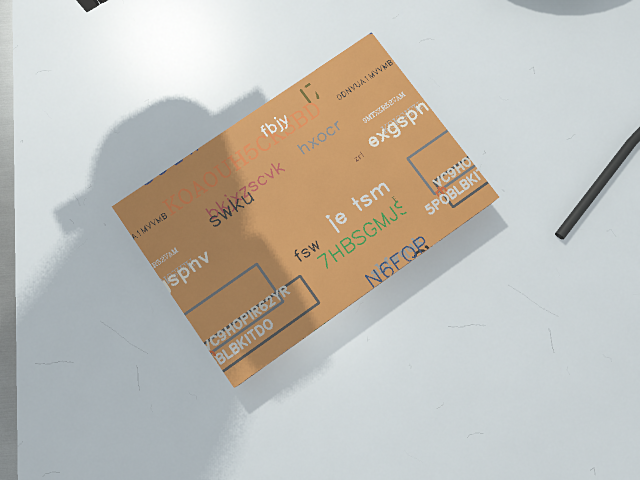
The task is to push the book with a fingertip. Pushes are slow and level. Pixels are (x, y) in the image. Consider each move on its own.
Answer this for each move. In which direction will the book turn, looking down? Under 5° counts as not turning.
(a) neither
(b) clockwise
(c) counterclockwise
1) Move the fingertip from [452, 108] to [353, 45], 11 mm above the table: c
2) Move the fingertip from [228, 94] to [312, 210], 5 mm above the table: a
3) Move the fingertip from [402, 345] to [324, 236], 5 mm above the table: a
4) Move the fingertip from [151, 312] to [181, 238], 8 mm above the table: b
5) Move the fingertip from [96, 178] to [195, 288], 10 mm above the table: c
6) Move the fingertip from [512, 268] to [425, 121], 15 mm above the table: c
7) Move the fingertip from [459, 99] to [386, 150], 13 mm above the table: a
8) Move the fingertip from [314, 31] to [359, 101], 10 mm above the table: b
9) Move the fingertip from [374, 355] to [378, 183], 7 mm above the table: c
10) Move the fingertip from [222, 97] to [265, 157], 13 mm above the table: a
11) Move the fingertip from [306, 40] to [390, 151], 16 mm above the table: b
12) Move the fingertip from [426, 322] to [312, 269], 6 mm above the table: b
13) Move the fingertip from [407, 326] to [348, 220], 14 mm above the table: c
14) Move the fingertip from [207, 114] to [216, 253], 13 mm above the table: c
